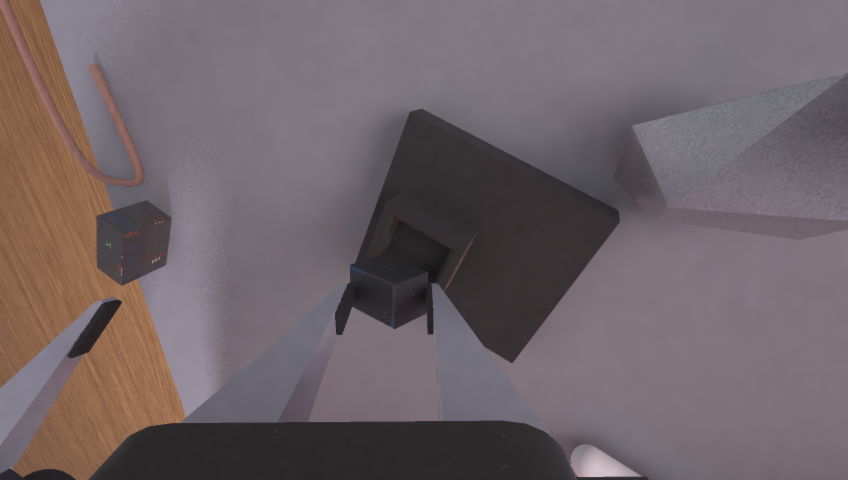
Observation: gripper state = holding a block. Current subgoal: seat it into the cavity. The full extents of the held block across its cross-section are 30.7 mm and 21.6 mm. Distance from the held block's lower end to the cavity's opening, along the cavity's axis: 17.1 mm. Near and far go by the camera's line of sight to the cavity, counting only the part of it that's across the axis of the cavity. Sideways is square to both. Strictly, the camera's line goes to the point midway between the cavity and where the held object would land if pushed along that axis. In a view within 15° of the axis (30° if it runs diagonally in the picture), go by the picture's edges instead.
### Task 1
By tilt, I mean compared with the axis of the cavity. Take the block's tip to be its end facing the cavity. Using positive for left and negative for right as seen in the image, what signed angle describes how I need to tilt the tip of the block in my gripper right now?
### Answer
20°
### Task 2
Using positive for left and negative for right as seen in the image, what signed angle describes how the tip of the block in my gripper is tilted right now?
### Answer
-20°
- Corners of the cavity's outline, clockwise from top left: x=392, y=218, x=449, y=251, x=431, y=287, x=378, y=255
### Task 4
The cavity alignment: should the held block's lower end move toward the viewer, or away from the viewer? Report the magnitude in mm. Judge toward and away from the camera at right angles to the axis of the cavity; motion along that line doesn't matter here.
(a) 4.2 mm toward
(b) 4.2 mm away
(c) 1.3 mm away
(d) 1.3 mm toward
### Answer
a
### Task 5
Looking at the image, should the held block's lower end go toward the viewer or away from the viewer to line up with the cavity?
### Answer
Toward
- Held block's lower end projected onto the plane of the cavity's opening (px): x=418, y=267
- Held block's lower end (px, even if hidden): x=405, y=282
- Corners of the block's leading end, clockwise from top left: x=385, y=256, x=427, y=272, x=425, y=310, x=384, y=291
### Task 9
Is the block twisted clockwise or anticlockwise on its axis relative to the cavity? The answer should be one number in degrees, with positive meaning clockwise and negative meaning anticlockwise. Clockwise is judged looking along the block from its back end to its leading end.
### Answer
-24
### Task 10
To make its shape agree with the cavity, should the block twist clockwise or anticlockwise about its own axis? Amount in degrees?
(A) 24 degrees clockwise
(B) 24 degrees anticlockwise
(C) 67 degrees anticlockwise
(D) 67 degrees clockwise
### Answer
A
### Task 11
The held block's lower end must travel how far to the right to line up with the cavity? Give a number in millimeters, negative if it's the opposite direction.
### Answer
-7.4
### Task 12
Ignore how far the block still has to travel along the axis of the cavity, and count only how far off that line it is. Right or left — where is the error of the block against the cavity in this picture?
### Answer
Right
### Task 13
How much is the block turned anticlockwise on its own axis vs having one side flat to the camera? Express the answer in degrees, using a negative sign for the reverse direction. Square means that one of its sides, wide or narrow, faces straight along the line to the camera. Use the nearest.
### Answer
-32
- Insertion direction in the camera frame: [0.37, -0.38, 0.85]
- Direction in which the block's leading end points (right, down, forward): [0.66, -0.19, 0.73]
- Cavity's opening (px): x=412, y=253
